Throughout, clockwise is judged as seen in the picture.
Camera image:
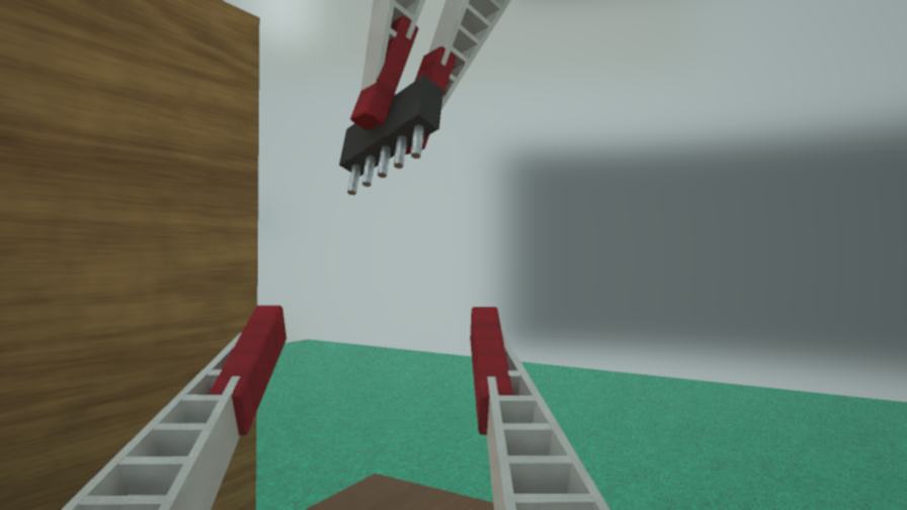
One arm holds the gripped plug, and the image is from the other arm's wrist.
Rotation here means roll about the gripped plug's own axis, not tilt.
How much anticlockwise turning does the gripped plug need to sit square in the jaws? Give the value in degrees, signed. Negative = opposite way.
5
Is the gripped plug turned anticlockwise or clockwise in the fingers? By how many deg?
clockwise, 5°
